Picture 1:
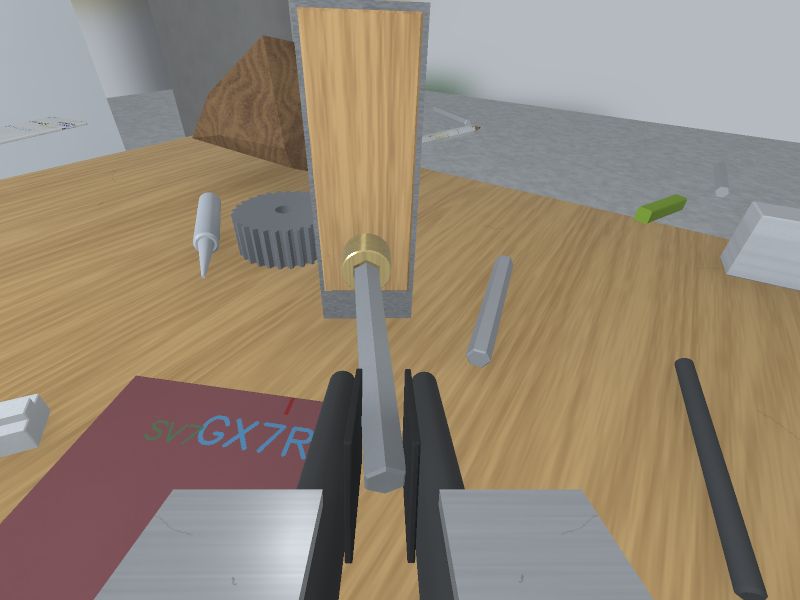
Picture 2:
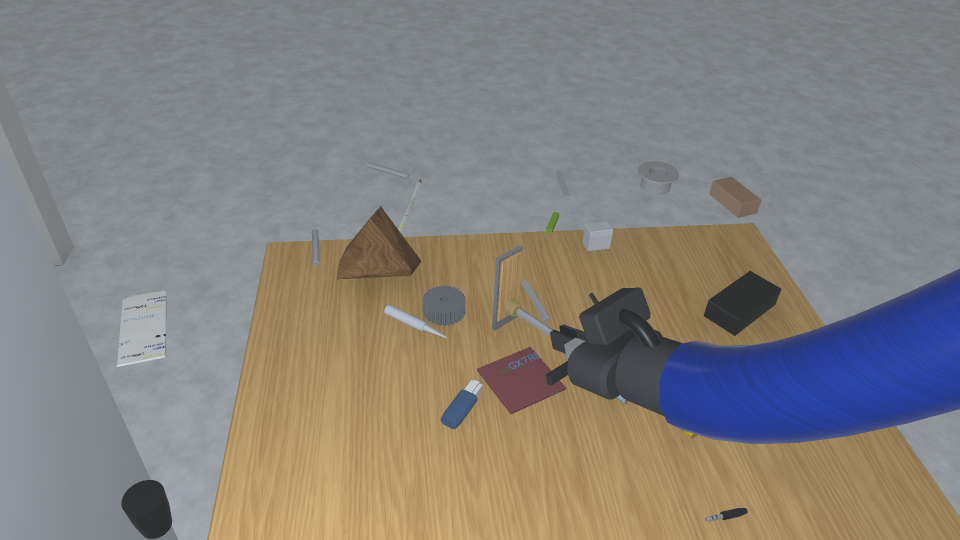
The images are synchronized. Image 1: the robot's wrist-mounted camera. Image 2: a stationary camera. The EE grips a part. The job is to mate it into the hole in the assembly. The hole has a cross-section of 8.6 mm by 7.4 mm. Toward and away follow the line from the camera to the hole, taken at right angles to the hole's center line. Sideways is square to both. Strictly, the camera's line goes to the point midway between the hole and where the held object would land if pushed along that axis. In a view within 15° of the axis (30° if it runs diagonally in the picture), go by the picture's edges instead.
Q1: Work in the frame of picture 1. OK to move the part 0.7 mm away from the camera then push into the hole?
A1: No. Tilt the part's tail end 4° left, pivoting on its tip. Then make that move, and push it straight in.
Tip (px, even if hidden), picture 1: (366, 273)
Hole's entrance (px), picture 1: (366, 272)
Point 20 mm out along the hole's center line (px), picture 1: (365, 316)
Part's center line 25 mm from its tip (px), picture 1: (371, 331)
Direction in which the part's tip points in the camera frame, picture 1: [-0.12, -0.59, 0.80]
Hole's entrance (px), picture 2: (517, 310)
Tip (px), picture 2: (518, 311)
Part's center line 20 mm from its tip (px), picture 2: (533, 321)
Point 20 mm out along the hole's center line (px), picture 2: (531, 321)
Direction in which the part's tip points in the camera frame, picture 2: [-0.71, -0.46, 0.53]
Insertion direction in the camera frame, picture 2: [-0.66, -0.49, 0.56]
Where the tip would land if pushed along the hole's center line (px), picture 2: (517, 310)
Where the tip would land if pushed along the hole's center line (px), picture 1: (366, 270)

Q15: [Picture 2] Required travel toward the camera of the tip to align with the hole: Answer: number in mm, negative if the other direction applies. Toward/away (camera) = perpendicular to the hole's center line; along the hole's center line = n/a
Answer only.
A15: -0.6

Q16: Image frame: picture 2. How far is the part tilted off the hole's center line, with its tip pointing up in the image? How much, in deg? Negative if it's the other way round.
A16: -3

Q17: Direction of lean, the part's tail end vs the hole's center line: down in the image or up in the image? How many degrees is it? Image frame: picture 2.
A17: Up, 3°
